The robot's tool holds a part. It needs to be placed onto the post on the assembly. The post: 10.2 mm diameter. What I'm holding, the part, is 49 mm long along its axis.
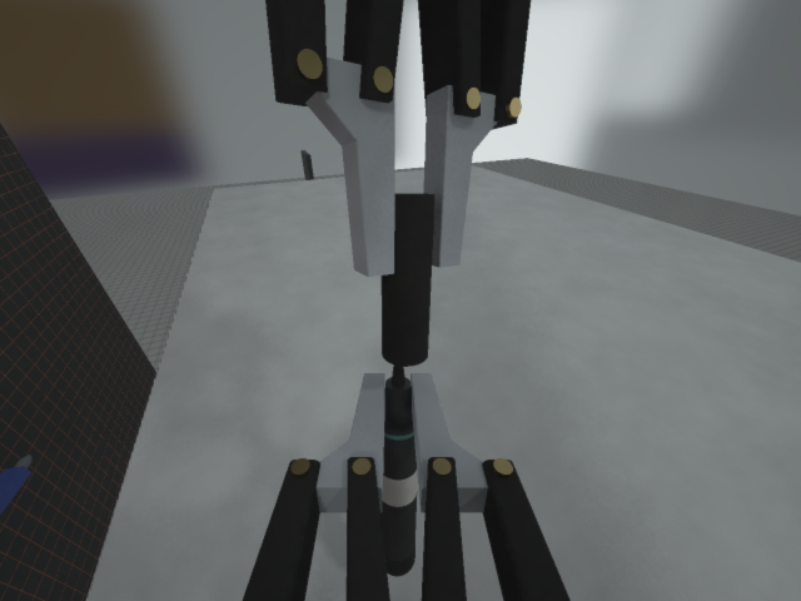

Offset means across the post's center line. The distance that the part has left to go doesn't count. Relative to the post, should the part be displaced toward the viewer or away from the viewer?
Away from the viewer
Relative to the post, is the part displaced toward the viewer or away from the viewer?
Toward the viewer
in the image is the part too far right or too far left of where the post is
too far right
